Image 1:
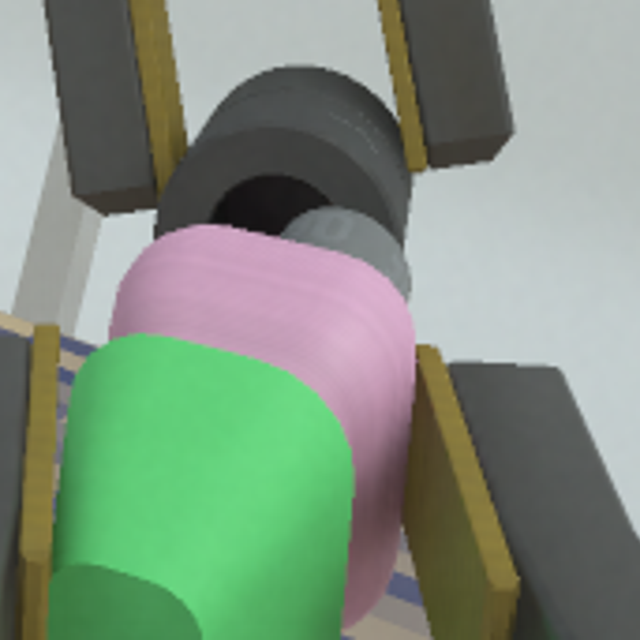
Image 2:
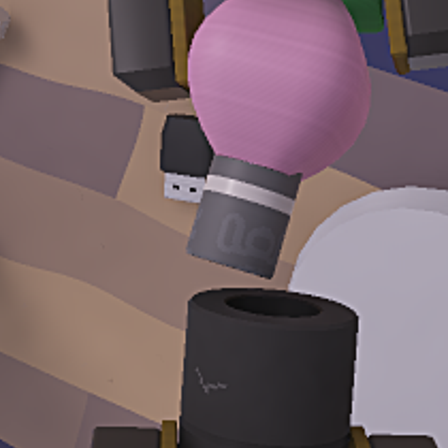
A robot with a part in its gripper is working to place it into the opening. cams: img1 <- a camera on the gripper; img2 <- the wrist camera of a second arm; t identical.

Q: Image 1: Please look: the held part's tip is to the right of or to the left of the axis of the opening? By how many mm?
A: right, 5.0 mm
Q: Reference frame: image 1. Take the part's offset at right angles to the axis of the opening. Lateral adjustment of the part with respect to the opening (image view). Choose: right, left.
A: Left
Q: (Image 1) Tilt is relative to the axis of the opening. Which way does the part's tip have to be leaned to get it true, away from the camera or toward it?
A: Away
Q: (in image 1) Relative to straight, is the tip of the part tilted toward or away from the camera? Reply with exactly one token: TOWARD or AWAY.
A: TOWARD
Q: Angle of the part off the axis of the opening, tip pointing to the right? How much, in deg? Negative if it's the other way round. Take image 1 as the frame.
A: 7
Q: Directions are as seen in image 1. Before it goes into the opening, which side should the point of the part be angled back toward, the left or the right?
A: It should be angled back toward the left.
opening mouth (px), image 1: (275, 245)
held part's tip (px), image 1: (343, 269)
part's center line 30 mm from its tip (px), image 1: (205, 517)
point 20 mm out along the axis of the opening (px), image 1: (242, 331)
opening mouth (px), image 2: (273, 305)
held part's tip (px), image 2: (228, 266)
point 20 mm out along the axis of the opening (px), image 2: (287, 115)
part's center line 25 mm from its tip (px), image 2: (293, 44)
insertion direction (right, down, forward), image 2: [-0.07, 1.00, 0.02]
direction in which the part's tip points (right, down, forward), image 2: [-0.30, 0.94, -0.14]
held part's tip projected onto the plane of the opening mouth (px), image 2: (225, 299)
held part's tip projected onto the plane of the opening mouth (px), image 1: (347, 255)
